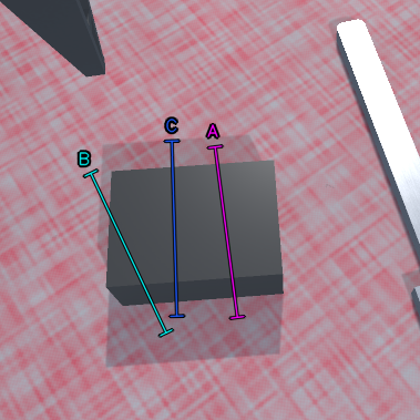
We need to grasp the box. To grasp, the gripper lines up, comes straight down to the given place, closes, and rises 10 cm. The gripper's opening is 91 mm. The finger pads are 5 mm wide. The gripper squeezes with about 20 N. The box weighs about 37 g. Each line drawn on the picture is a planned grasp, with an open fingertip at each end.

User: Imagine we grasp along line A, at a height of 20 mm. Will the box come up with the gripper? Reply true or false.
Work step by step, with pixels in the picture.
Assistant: Open fingertips: (215, 147) and (237, 317)
Way in: clear.
The fingers overlap it by 11 mm from their tips.
Width at the pads: 59 mm
Once gripped, the pads press on it about 5° from head-on.
Weight: about 37 g
Center of mass: (198, 233), 14 mm horizontally from the middle of where it's gripped
The pads can hold that.
Answer: true
